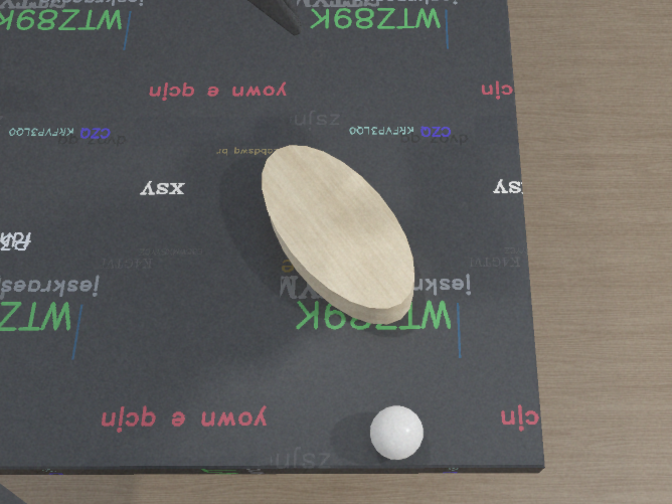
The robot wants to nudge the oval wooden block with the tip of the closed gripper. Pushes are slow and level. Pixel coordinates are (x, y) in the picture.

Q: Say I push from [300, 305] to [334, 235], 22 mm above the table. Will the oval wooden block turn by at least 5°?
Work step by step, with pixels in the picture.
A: In the picture, it goes mostly up.
The center of mass is at [337, 233].
The push's line passes through the center of mass.
Pushing up, through the center of mass, slides it with almost no turn.
Answer: No
